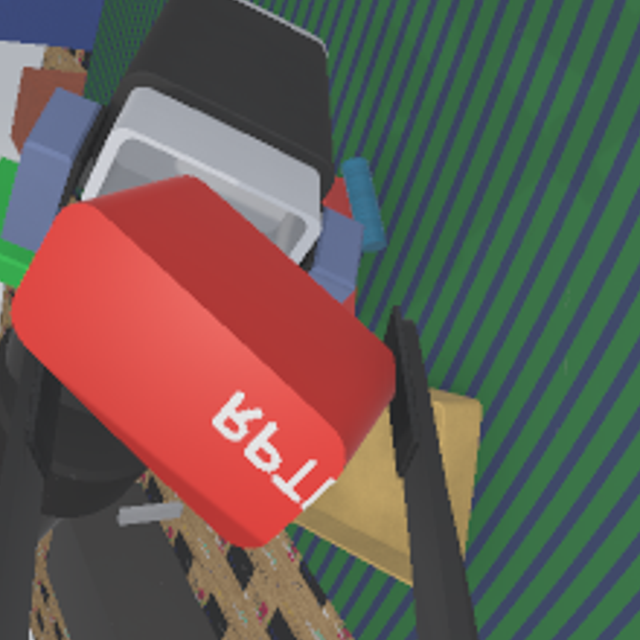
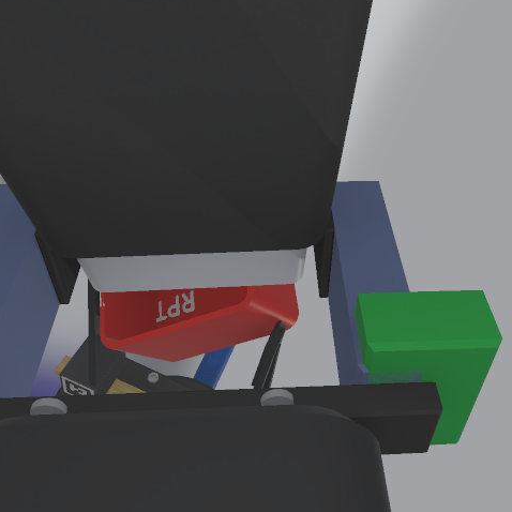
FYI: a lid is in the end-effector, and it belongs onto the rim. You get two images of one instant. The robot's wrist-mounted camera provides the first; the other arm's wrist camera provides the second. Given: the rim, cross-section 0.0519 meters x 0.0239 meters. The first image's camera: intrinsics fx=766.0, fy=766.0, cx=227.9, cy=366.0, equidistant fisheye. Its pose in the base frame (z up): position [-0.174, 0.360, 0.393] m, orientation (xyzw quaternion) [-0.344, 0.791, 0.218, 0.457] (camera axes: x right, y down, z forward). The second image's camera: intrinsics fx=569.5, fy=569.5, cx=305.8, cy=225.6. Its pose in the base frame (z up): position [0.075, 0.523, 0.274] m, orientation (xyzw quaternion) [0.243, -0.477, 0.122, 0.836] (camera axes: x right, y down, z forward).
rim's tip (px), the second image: (199, 245)
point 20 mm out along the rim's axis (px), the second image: (205, 280)
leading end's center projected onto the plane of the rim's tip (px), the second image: (152, 224)
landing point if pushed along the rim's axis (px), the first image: (262, 214)
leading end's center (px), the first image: (252, 318)
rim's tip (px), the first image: (200, 213)
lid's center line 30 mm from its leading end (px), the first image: (170, 374)
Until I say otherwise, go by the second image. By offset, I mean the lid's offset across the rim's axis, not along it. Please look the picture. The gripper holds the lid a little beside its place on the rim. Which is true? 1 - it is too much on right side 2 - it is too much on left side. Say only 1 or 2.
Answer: 2
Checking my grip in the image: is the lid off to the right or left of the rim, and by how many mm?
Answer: Left, 10.3 mm
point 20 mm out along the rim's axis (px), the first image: (188, 264)
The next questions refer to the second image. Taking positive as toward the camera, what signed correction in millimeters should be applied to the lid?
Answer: +9.5 mm
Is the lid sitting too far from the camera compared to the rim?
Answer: Yes
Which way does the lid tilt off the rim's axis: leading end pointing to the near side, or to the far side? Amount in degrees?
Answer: near side, 1°
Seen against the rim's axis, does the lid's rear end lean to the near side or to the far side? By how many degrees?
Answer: far side, 1°
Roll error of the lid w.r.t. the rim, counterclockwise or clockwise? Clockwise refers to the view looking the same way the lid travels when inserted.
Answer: clockwise
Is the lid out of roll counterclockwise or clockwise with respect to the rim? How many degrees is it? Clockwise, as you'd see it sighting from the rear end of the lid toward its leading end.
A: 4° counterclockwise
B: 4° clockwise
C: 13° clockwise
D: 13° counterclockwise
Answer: B
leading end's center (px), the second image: (171, 286)
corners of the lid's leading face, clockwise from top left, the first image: (181, 161), (416, 373), (318, 469), (109, 273)
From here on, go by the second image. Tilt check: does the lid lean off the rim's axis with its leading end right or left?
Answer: left
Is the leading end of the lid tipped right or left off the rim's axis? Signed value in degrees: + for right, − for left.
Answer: -29
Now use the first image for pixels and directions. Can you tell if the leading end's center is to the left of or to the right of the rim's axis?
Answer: right
